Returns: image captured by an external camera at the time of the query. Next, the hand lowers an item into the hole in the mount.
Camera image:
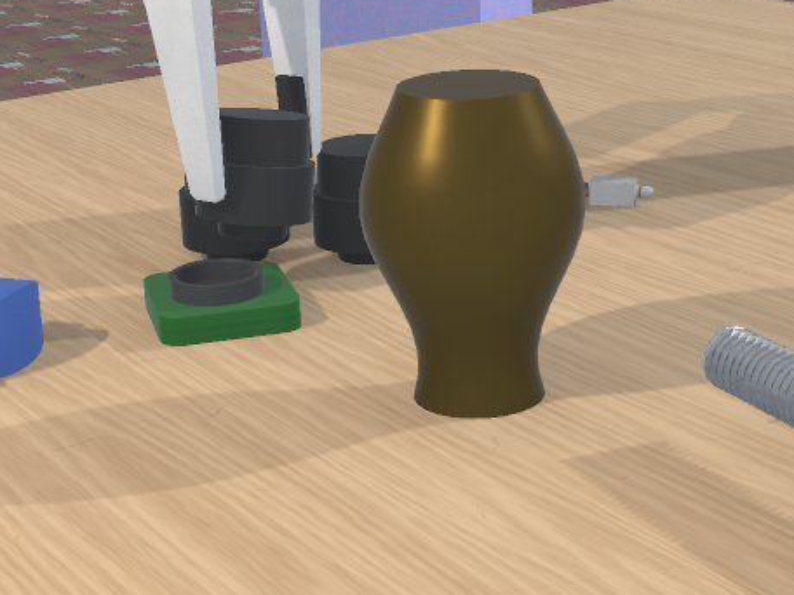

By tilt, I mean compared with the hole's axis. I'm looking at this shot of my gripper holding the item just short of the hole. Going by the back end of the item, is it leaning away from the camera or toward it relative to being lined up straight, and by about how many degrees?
Away from the camera, 6°

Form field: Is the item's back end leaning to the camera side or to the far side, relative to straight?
The back end leans 6° to the far side.

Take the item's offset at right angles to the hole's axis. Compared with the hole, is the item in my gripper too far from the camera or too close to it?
It's too far from the camera.

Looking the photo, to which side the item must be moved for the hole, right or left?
Left

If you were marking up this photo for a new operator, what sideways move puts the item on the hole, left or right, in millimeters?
Left, 11.5 mm

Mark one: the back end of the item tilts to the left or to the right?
right

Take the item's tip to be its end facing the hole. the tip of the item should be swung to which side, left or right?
right

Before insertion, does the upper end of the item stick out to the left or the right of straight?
right
